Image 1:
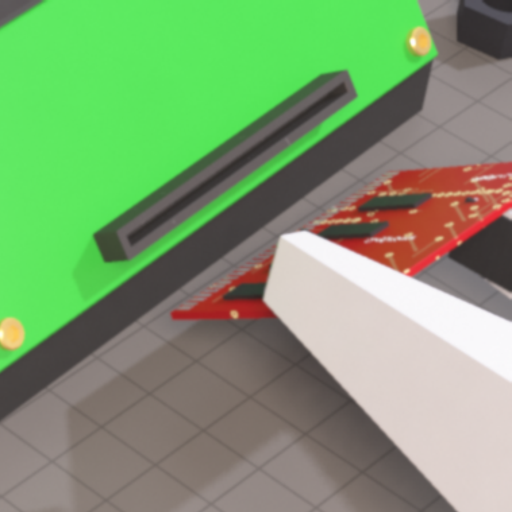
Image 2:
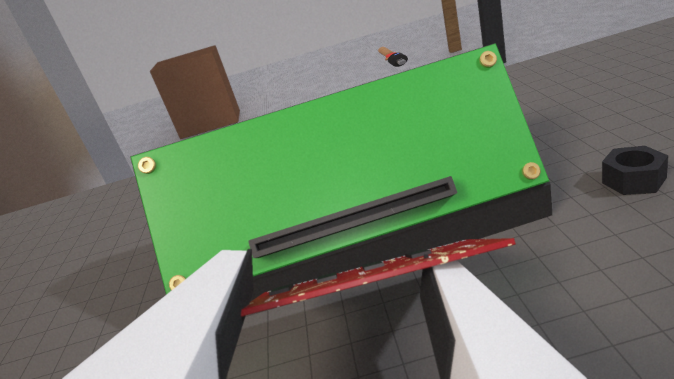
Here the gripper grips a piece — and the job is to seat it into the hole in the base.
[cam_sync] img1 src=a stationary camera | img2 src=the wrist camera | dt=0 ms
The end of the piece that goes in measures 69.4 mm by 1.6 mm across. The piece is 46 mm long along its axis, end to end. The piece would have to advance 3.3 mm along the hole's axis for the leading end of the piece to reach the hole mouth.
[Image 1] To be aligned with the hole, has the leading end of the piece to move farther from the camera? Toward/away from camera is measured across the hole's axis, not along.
No
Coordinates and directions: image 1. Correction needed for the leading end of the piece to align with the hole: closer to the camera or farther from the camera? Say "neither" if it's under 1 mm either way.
Closer
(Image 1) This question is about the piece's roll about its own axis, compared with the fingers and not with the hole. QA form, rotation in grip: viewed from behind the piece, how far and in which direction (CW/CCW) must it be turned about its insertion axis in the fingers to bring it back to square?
16° CW
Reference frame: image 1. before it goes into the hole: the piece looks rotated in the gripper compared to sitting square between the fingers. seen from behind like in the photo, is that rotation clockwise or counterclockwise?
counterclockwise
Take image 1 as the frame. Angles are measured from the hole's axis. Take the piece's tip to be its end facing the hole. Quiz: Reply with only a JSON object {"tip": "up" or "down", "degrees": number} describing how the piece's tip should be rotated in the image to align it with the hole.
{"tip": "down", "degrees": 2}
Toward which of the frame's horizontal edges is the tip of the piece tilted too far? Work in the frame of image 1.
Toward the top edge
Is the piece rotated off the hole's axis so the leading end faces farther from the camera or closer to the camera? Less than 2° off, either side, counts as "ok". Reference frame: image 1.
ok
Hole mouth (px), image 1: [242, 161]
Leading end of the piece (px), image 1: [283, 243]
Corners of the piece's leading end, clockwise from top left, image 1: [173, 309], [383, 174], [385, 181], [176, 317]
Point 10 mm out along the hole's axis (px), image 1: [278, 156]
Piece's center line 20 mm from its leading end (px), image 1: [360, 239]
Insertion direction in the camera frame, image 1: [-0.58, 0.03, 0.81]
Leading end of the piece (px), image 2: [366, 268]
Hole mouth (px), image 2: [353, 216]
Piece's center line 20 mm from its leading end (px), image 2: [370, 271]
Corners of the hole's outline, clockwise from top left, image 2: [257, 243], [446, 183], [448, 189], [259, 250]
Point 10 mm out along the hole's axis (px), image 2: [353, 213]
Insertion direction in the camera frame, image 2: [0.01, 0.15, 0.99]
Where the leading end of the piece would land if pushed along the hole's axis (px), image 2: [365, 268]
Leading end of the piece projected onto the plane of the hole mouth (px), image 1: [271, 244]
